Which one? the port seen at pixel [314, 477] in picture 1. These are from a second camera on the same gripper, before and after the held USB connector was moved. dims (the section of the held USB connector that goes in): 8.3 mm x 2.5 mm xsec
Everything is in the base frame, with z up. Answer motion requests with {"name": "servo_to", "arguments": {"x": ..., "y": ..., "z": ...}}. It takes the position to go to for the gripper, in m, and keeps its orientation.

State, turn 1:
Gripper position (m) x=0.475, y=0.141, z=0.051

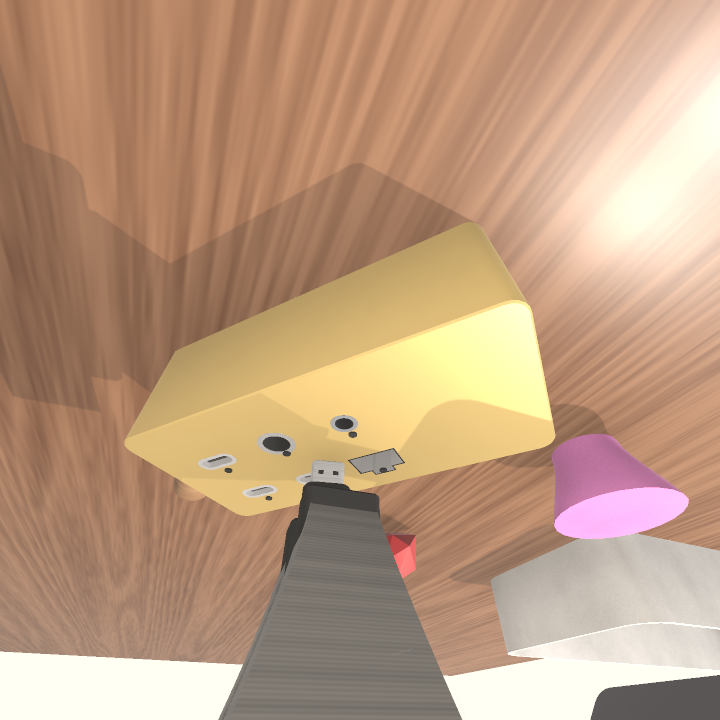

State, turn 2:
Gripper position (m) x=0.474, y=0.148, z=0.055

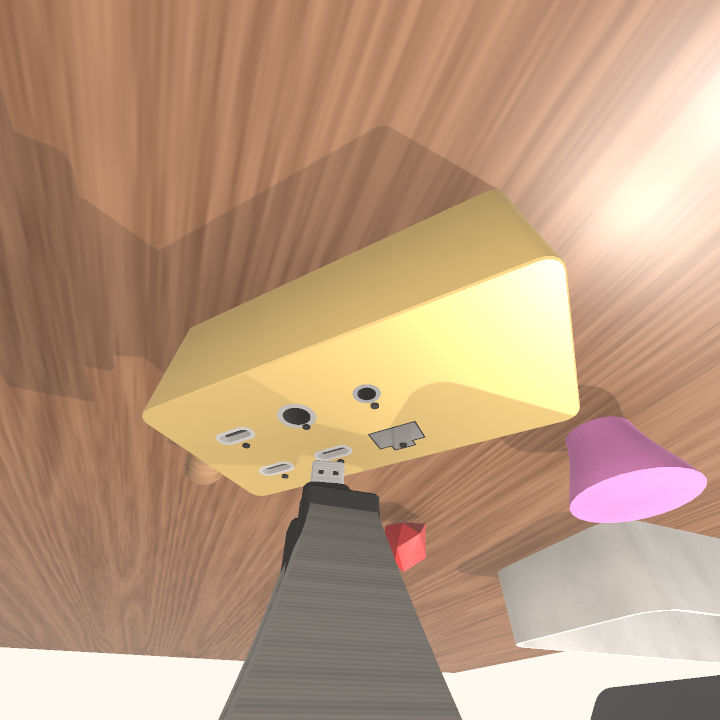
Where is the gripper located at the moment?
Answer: x=0.474, y=0.148, z=0.055
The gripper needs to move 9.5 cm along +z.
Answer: {"name": "servo_to", "arguments": {"x": 0.474, "y": 0.148, "z": 0.150}}
